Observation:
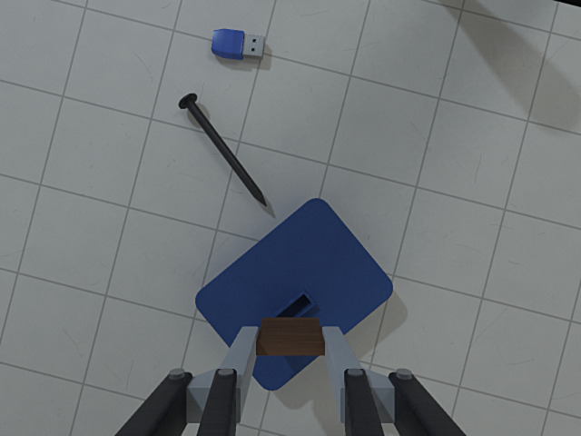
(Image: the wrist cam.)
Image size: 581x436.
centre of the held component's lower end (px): [290, 322]
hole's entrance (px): [286, 317]
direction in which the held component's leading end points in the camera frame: [0.00, 0.00, 1.00]
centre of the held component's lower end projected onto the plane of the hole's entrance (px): [290, 322]
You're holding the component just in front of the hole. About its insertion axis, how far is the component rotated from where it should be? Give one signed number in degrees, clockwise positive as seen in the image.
+40°
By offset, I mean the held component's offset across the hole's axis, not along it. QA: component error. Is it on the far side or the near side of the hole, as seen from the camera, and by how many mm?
Far side, 2.6 mm
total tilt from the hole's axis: 0 deg
